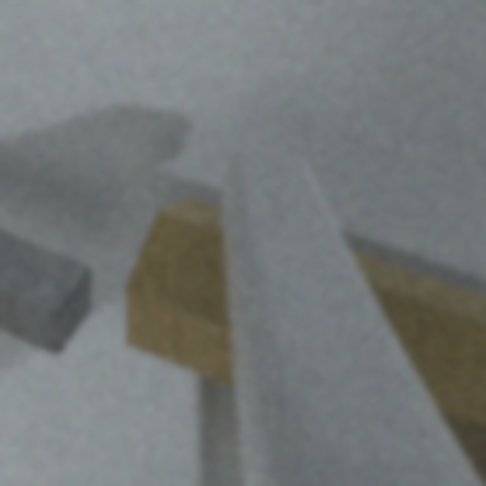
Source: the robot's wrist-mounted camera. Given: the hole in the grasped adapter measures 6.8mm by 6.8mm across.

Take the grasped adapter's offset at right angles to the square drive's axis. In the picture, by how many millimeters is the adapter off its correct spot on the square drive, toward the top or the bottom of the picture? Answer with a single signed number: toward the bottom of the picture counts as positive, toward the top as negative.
-6.1 mm

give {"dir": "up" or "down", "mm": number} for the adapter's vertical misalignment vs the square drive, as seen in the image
{"dir": "up", "mm": 6.1}

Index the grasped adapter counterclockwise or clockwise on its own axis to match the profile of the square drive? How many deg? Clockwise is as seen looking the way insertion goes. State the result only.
1.9° clockwise

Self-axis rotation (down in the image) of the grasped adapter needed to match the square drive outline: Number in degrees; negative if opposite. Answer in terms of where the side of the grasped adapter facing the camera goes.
-1.9

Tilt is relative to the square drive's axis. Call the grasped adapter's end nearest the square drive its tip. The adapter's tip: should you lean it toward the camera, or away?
toward

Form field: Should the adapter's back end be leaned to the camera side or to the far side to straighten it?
The back end should be leaned 2.9° to the far side.

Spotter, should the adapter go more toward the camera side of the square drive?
No

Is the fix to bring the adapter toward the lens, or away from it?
Away from the lens, 10.0 mm.

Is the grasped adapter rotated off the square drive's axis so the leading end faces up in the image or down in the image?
Down

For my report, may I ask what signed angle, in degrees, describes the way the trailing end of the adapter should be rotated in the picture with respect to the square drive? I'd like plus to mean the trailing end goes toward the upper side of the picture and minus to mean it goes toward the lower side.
-2.1°

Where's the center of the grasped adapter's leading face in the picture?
(155, 268)

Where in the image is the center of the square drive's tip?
(77, 313)

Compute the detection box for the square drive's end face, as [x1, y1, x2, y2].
[62, 274, 92, 352]

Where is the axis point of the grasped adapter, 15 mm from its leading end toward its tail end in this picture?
(333, 333)

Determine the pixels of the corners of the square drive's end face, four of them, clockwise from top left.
(92, 274), (90, 312), (62, 352), (63, 313)

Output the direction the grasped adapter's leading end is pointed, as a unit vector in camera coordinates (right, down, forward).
[-0.89, -0.30, 0.35]

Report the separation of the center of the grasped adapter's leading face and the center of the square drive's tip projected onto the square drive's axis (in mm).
7.6

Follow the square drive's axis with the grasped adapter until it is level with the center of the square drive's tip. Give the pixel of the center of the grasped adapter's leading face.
(72, 234)

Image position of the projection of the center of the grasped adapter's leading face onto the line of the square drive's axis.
(153, 346)
